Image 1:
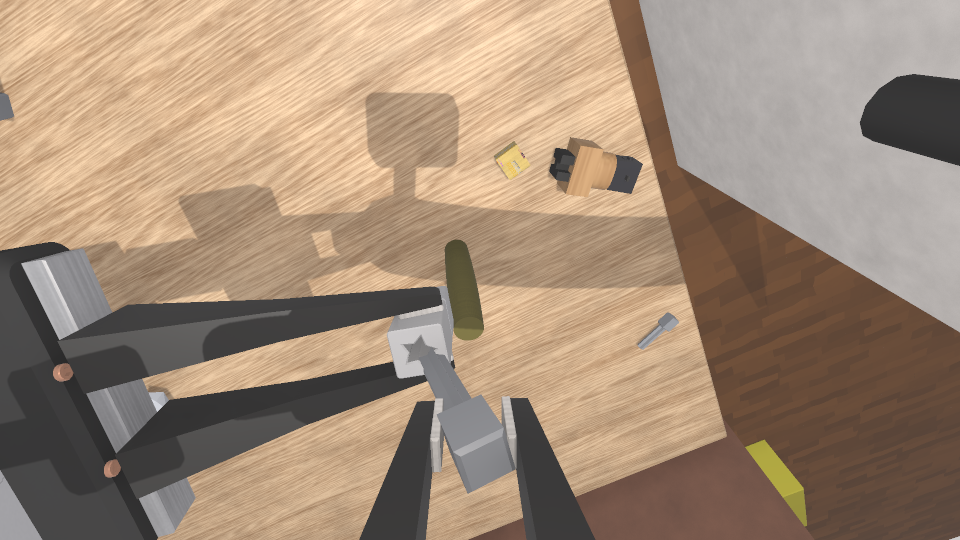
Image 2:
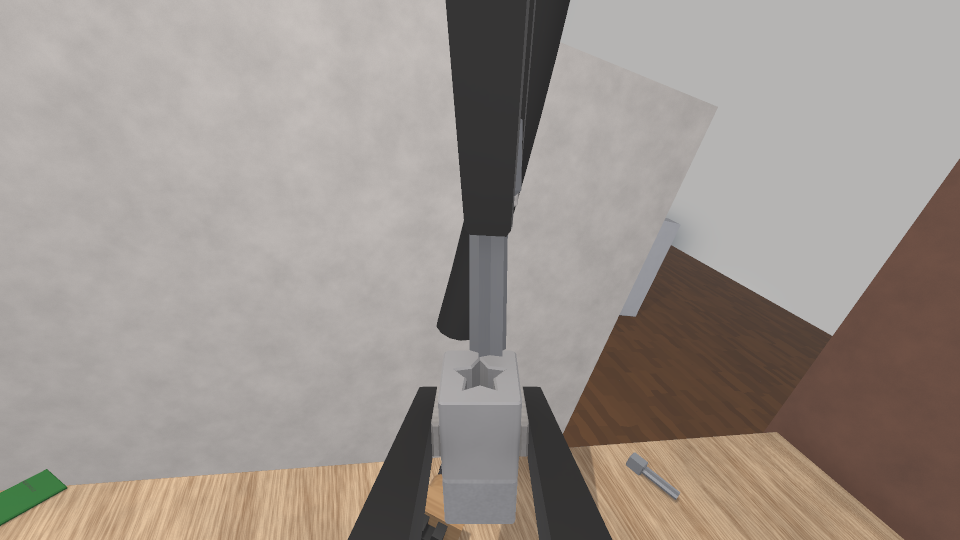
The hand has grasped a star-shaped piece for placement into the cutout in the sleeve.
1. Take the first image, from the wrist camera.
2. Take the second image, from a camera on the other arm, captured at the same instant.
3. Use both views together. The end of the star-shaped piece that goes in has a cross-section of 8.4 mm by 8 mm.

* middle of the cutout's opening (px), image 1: (418, 352)
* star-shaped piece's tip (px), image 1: (431, 360)
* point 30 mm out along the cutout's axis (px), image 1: (405, 409)
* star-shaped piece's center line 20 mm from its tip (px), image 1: (448, 391)
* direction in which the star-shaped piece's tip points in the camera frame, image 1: [-0.34, -0.22, 0.92]
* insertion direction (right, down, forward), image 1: [-0.03, -0.28, 0.96]
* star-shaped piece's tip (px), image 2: (488, 351)
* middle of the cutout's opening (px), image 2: (479, 374)
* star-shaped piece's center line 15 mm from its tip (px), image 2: (489, 285)
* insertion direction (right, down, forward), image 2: [0.00, 0.90, 0.43]
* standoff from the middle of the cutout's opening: 3.1 mm
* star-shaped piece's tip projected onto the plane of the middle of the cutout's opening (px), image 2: (488, 362)
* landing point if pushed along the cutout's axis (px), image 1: (432, 355)

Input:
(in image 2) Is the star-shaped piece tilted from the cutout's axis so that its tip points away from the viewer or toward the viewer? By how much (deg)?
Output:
toward, 18 degrees

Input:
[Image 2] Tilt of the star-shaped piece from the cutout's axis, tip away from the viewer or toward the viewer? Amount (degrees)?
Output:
toward, 18 degrees

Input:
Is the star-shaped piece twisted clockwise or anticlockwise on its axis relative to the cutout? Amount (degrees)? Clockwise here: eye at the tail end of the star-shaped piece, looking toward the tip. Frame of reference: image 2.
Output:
anticlockwise, 6 degrees

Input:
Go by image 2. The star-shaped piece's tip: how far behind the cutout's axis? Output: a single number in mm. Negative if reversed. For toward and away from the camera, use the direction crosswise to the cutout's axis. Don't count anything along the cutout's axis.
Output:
4.0

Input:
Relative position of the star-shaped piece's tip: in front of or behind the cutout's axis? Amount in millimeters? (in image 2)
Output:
behind, 4.0 mm

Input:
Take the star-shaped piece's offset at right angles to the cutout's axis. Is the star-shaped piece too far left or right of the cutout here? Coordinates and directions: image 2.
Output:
right

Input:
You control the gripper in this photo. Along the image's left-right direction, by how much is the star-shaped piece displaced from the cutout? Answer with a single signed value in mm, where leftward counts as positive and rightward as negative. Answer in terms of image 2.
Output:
-1.8 mm

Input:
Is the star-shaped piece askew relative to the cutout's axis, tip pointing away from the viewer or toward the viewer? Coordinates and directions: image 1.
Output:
away

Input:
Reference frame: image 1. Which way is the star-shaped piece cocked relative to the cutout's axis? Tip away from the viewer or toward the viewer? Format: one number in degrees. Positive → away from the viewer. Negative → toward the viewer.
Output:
6
